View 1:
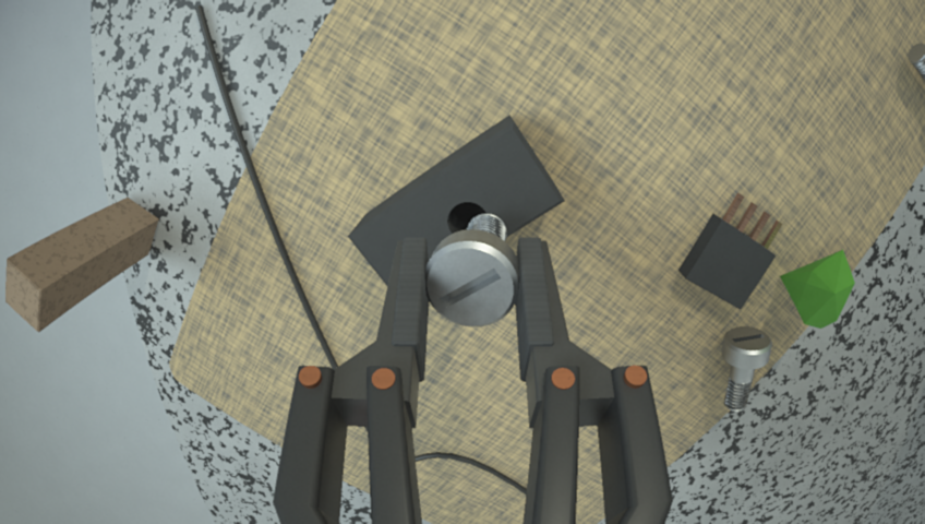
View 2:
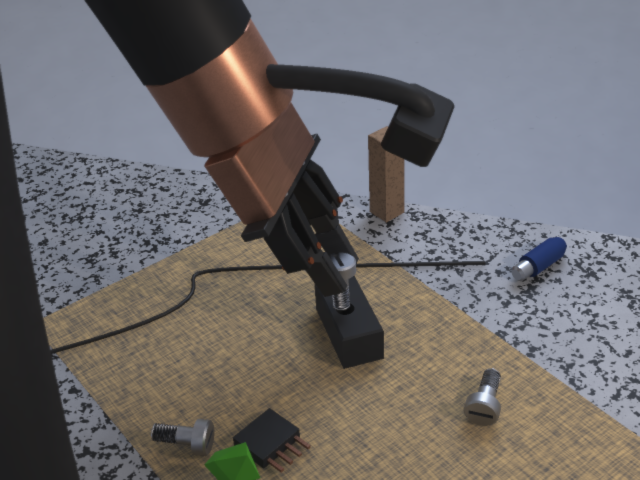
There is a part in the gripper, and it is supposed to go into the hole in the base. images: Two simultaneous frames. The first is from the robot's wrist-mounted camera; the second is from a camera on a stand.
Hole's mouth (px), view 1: (467, 221)
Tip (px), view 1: (487, 231)
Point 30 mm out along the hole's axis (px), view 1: (463, 256)
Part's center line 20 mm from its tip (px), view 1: (479, 258)
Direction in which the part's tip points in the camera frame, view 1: [0.16, -0.42, 0.90]
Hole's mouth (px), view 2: (345, 308)
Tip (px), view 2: (341, 305)
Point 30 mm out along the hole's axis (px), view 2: (343, 275)
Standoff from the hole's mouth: 8.1 mm
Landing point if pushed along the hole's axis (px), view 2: (341, 314)
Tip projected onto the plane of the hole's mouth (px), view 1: (487, 223)
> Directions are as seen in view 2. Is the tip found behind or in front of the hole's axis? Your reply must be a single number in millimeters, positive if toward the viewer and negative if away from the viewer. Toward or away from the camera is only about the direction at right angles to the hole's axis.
5.8
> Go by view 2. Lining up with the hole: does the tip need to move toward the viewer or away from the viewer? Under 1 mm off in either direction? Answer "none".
Away
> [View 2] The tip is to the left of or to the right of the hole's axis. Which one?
Left
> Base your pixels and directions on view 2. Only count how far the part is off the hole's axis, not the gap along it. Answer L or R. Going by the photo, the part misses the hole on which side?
L
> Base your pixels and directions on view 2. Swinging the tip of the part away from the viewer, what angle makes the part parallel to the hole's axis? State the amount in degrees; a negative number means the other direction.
7
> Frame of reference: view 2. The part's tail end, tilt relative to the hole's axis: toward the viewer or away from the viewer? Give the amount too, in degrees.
Away, 7°
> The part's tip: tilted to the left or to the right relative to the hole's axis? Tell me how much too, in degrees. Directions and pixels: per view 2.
0°
